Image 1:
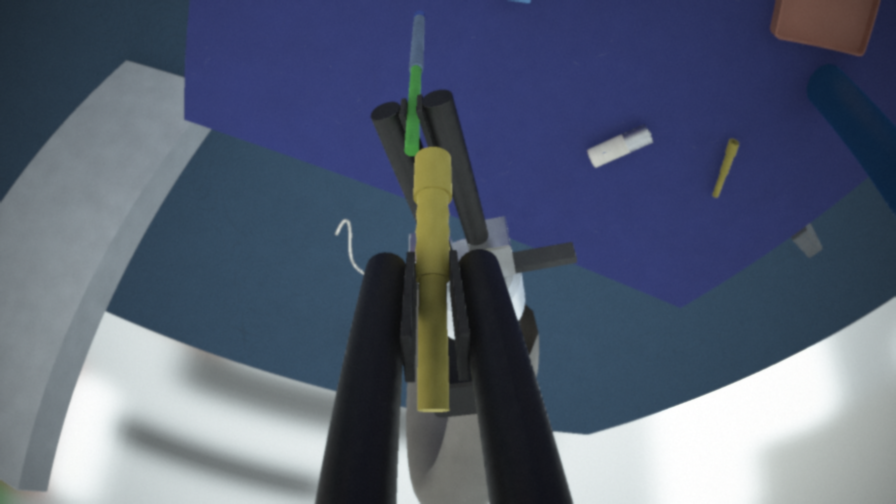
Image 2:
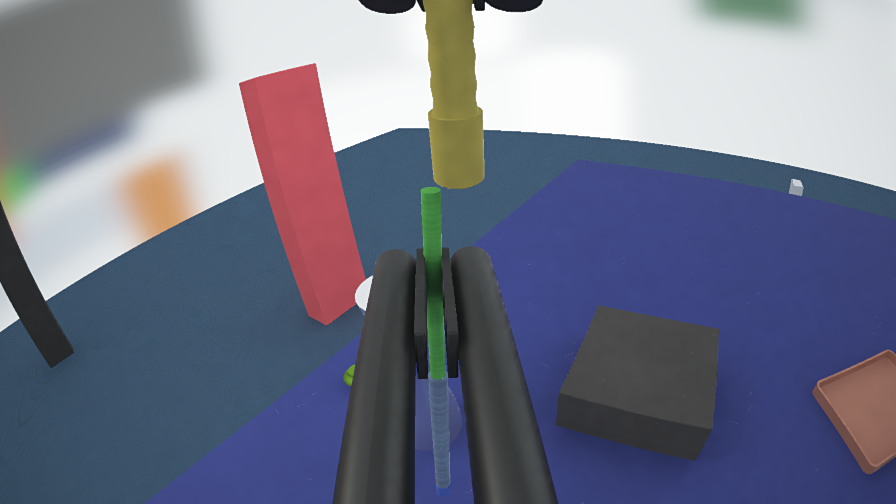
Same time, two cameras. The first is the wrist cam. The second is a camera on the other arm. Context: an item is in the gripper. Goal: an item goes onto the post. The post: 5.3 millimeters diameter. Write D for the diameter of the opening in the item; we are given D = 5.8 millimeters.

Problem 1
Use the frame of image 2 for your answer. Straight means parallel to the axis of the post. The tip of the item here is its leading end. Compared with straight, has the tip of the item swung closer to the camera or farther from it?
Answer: farther
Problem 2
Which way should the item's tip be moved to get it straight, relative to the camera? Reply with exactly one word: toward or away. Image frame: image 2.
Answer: toward
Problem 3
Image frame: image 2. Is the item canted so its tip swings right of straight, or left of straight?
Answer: Right
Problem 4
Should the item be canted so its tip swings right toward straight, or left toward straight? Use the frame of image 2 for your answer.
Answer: Left
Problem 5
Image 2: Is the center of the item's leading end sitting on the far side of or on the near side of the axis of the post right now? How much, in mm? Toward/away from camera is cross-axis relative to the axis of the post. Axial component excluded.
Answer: Near side, 2.3 mm
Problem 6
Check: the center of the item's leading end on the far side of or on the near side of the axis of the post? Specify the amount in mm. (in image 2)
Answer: Near side, 2.3 mm
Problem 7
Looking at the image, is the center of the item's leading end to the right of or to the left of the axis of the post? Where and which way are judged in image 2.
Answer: Right
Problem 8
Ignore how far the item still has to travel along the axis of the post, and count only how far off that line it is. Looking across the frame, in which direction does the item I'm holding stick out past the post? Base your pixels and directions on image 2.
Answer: To the right.
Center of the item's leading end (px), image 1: (432, 158)
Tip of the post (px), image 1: (411, 150)
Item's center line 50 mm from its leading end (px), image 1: (432, 285)
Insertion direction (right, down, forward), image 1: [-0.04, -0.79, 0.62]
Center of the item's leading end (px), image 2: (459, 177)
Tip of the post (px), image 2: (430, 190)
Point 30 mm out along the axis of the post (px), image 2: (427, 76)
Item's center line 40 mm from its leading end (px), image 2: (449, 19)
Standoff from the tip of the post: 4.2 mm
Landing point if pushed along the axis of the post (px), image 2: (459, 192)
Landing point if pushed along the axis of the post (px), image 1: (432, 151)
